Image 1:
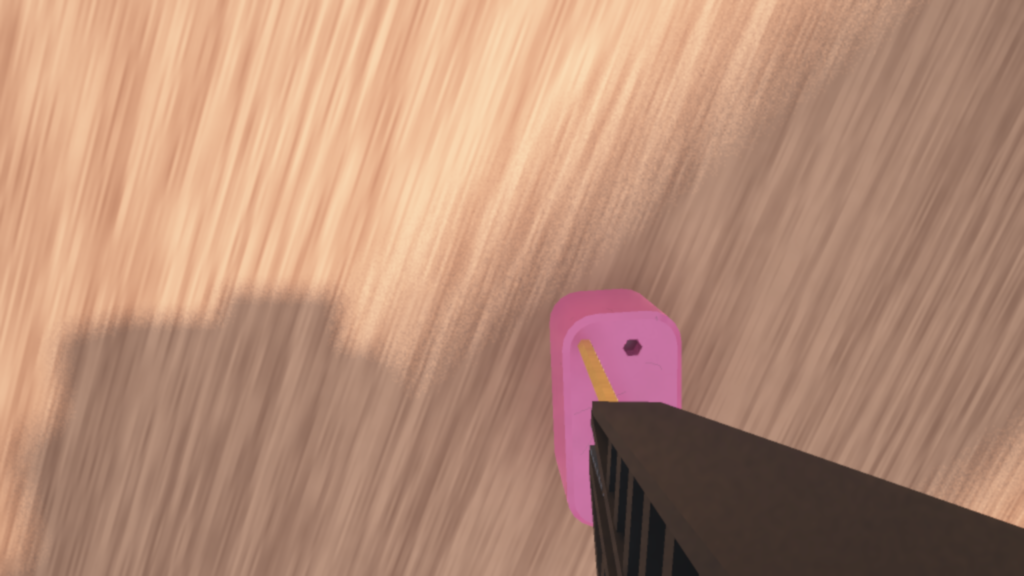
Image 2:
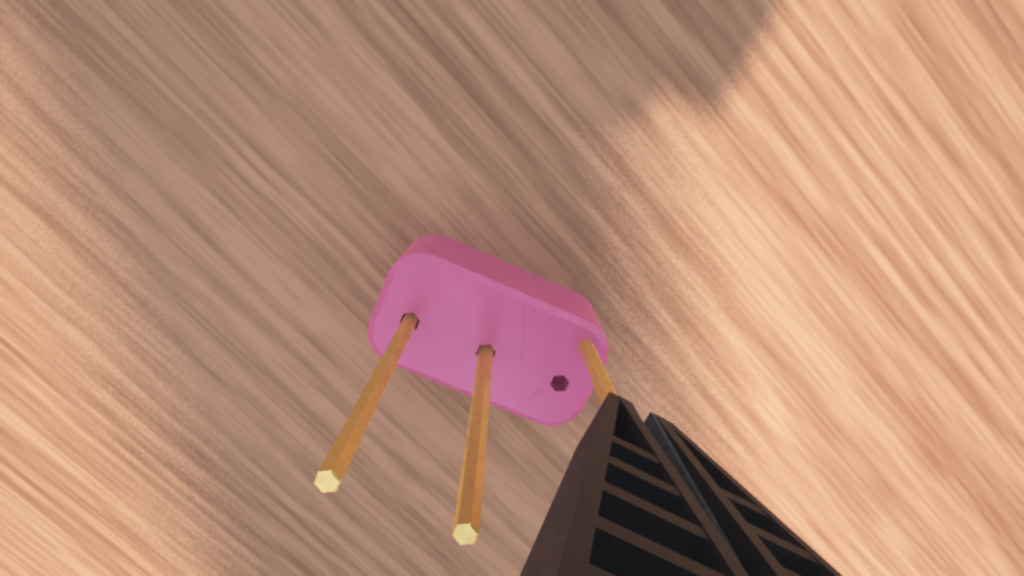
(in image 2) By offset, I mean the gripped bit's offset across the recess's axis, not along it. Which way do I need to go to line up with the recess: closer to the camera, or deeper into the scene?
Deeper into the scene.

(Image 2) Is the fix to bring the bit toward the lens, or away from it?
Away from the lens, 6.9 mm.

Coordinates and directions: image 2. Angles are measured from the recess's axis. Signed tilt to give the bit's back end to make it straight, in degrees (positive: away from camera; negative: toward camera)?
+2°

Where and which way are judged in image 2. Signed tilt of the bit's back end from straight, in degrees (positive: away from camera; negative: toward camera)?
-2°

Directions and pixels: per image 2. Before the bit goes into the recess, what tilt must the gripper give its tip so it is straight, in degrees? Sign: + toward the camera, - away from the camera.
+2°

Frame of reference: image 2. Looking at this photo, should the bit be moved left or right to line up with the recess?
It should be moved left.

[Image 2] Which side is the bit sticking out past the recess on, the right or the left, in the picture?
right
